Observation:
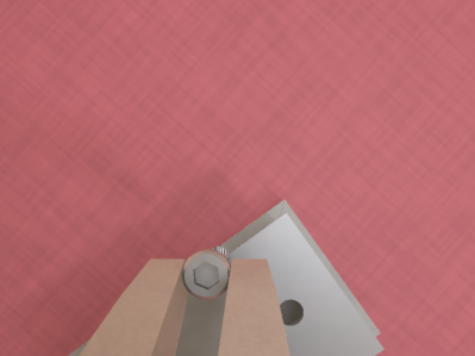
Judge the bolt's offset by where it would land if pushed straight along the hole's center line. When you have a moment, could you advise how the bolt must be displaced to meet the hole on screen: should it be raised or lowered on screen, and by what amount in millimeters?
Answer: Lowered, 15.0 mm
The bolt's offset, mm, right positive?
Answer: -18.6 mm
